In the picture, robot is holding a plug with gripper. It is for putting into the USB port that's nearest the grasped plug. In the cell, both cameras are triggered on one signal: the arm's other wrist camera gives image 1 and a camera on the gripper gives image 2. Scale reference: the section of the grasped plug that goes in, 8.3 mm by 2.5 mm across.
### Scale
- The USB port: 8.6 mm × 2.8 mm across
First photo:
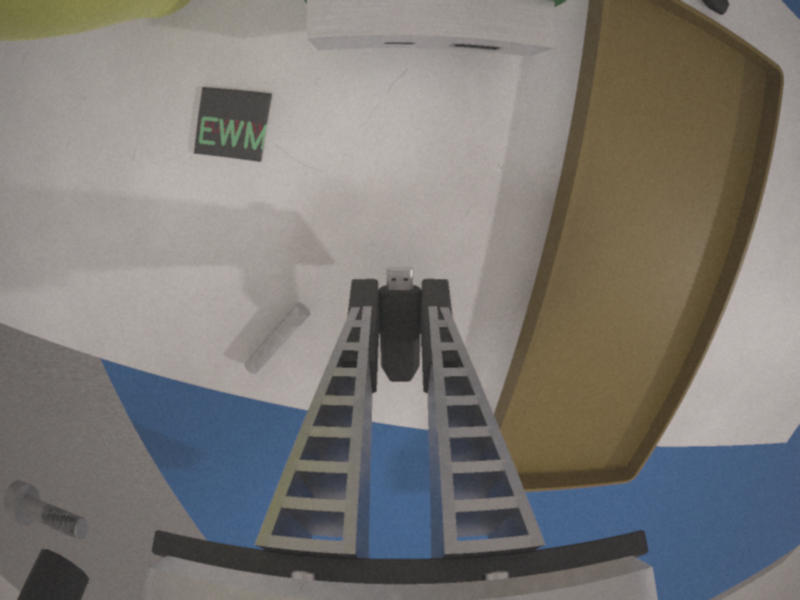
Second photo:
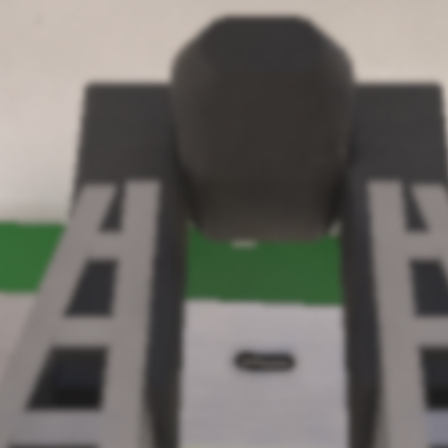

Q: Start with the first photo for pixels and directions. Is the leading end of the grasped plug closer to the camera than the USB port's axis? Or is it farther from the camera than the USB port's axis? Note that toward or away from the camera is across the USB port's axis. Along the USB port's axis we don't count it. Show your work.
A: The first photo: tip at (399, 267), USB port at (399, 43)
The second photo: tip at (264, 231), USB port at (264, 361)
Let g be the gap along the axis, d the offset away from the first photo's camera, and s the offset to the right in the first photo
s ≈ 0.0 mm
In the first photo it looks 65.2 mm out along the axis: 0.98 g + 0.19 d = 65.2
In the second photo it looks 12.3 mm out along the axis: 0.23 g + 0.97 d = 12.3
Solving: g = 67.2 mm, d = -3.2 mm
Final answer: closer
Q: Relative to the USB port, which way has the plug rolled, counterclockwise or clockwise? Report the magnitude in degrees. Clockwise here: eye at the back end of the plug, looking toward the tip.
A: counterclockwise, 2 degrees
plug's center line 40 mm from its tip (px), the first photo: (400, 375)
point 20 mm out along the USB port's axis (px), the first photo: (399, 110)
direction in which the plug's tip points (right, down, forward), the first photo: [-0.01, -0.90, -0.43]
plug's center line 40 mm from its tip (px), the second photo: (261, 52)
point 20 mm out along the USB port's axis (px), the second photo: (264, 325)
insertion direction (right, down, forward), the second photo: [0.00, 0.36, 0.93]
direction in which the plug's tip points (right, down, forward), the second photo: [0.01, 0.36, 0.93]
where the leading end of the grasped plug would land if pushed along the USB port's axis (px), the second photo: (264, 383)
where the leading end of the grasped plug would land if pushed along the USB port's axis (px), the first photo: (399, 41)
